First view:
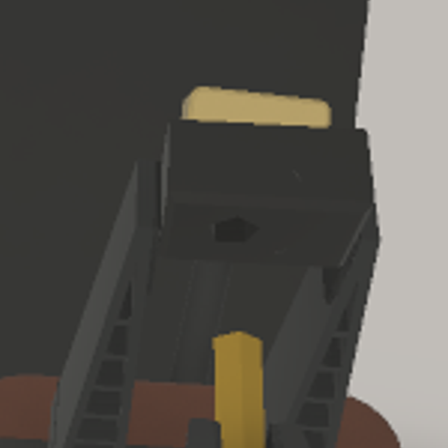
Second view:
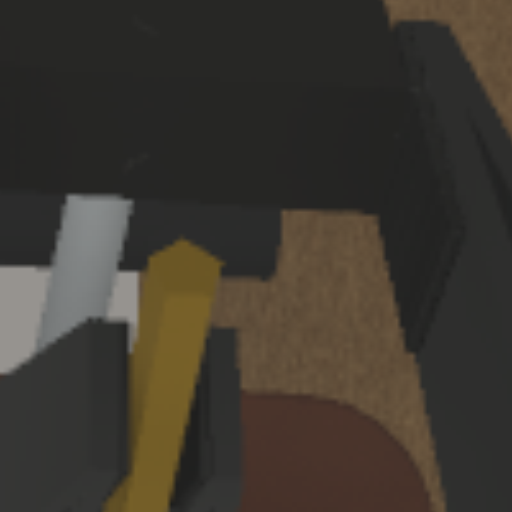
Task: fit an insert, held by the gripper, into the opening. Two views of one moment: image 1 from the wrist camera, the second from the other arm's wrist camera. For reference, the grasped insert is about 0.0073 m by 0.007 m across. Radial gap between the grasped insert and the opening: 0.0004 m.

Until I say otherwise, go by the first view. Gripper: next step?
It's lined up and straight, so slide it straight in.

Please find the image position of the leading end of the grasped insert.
(236, 342)

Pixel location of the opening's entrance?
(233, 230)

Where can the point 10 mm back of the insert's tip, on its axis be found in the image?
(237, 401)

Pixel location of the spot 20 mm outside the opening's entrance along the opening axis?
(236, 338)

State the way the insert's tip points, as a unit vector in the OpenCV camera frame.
[0.05, -0.88, 0.47]

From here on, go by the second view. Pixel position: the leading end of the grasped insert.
(186, 269)

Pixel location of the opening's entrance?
(216, 119)

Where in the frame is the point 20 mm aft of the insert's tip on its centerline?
(161, 394)

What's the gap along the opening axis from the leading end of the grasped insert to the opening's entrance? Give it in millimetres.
20.6 mm

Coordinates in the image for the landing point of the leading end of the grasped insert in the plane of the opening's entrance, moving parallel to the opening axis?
(216, 119)

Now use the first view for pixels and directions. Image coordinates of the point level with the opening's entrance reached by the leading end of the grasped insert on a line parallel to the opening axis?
(233, 230)

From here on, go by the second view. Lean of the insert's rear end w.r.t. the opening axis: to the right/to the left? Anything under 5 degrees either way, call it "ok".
ok
